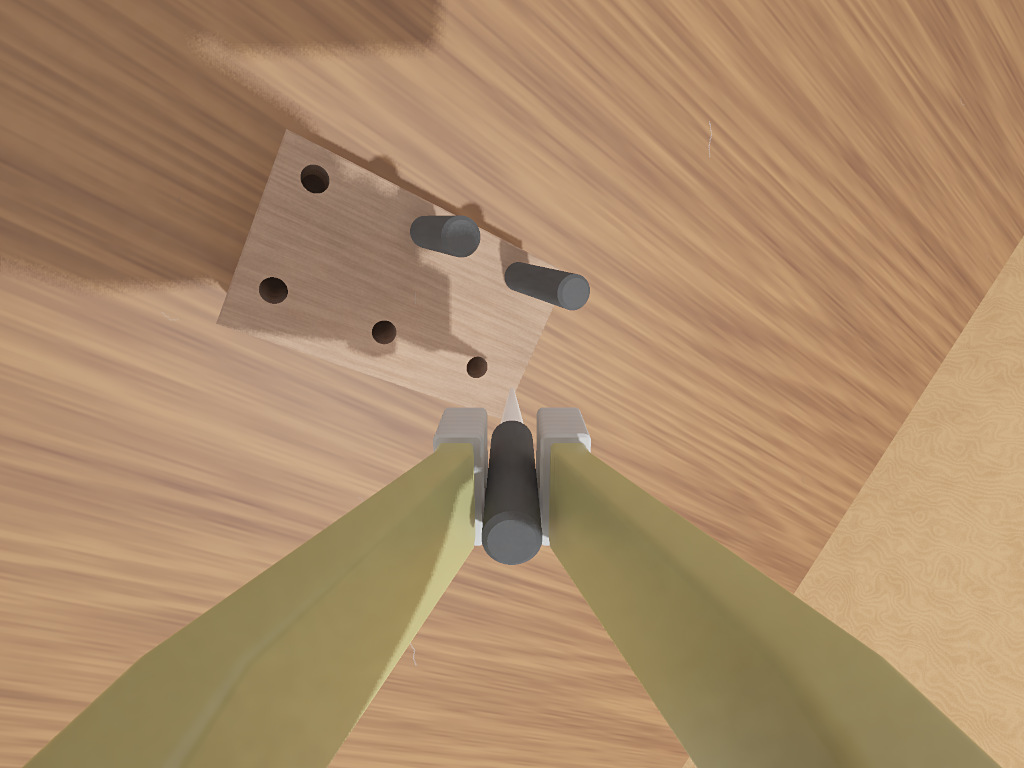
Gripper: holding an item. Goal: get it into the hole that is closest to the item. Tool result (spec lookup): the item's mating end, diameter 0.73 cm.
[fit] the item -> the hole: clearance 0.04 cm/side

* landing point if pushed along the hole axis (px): [487, 369]
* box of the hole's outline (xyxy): [466, 356, 487, 378]
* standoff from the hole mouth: 24.7 mm

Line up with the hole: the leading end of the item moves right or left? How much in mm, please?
left, 4.1 mm
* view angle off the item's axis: 17°
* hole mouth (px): [477, 367]

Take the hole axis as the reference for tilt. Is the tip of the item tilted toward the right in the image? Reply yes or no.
yes
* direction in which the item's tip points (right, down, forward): [0.00, -0.27, 0.96]
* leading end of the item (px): [511, 389]
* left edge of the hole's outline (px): [466, 368]
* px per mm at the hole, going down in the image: 2.7
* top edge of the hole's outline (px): [476, 356]
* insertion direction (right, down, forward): [-0.35, -0.28, 0.89]

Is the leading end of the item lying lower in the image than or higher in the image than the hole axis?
lower

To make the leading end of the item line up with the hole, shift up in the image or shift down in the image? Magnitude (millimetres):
up, 1.2 mm
